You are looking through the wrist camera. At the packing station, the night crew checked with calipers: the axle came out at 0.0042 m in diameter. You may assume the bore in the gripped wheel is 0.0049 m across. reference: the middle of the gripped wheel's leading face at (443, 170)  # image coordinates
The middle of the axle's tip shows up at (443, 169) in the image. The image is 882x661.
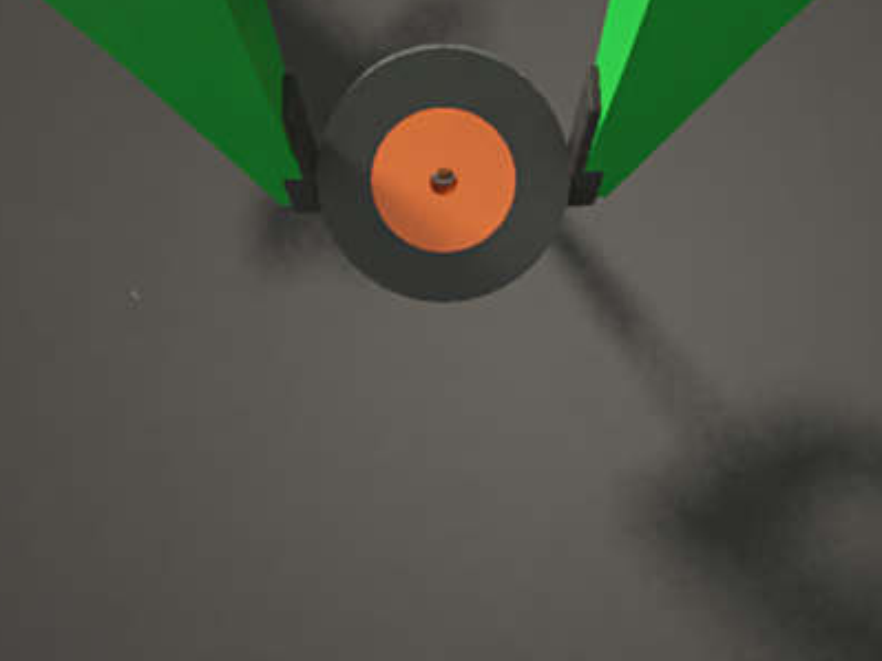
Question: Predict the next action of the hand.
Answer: It's lined up and straight, so guide it straight on.
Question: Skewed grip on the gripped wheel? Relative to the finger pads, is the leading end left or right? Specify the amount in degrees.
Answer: 0°
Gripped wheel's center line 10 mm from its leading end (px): (443, 182)
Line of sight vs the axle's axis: 11°
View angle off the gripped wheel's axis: 11°
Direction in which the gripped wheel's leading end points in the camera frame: [-0.01, -0.40, 0.92]
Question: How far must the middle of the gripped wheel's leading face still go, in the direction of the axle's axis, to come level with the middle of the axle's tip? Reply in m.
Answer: Unclear from nearly end-on: roughly 0.0000 to 0.0180 m. A side view would settle it.
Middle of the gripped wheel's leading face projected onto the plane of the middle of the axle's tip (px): (443, 169)
